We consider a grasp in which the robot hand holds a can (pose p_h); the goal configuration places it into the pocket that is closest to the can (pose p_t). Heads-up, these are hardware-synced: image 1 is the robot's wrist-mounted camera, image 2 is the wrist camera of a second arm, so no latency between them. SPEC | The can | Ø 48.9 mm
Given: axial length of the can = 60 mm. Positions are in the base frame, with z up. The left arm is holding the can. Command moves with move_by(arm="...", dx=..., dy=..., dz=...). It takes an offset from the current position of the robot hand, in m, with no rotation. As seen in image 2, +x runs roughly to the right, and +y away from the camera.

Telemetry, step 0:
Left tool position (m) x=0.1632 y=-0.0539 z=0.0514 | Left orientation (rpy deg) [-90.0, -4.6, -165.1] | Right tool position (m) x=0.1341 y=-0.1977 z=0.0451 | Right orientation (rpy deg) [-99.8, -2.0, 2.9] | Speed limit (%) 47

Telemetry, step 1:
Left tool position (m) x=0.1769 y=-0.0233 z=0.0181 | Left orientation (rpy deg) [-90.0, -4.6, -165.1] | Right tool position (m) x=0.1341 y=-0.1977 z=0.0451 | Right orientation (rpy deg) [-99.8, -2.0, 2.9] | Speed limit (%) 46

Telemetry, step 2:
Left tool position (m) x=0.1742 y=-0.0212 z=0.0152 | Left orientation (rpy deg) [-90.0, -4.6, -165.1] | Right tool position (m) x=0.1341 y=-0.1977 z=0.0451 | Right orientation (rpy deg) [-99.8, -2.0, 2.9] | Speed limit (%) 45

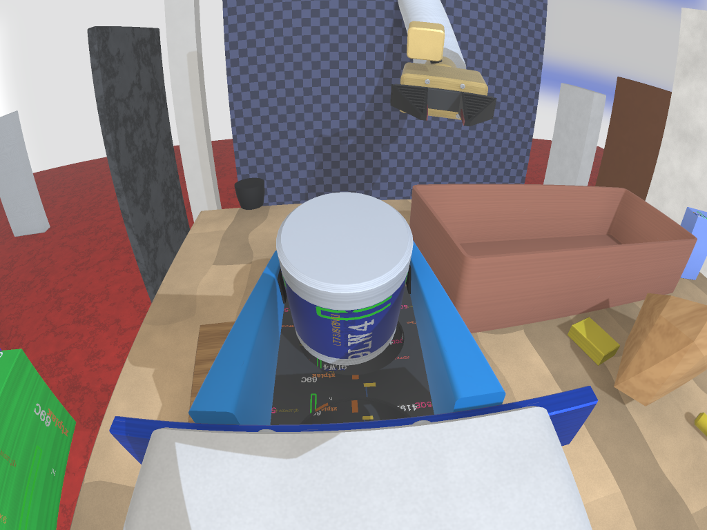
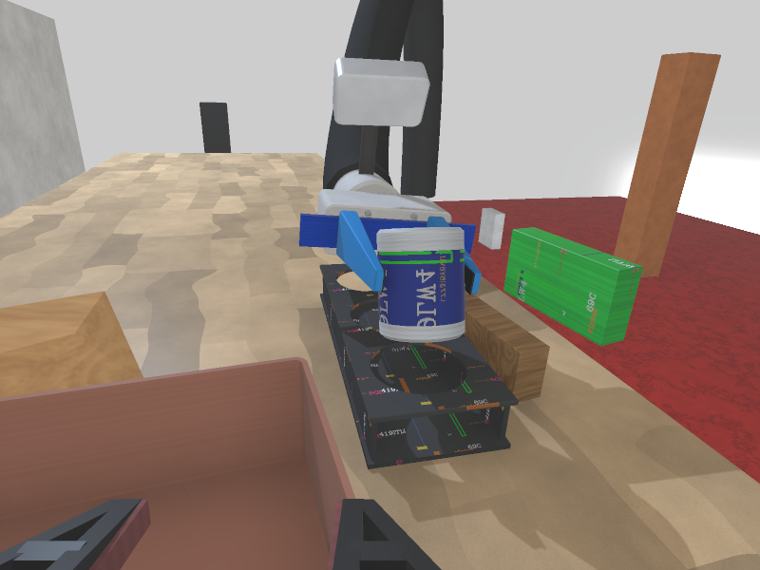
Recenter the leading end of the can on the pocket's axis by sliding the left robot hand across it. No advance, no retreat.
move_by(arm="left", dx=-0.0011, dy=-0.0076, dz=0.0000)
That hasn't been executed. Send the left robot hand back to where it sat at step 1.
move_by(arm="left", dx=0.0027, dy=-0.0021, dz=0.0029)
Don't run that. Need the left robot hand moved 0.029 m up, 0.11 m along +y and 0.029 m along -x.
move_by(arm="left", dx=-0.0290, dy=0.1100, dz=0.0290)
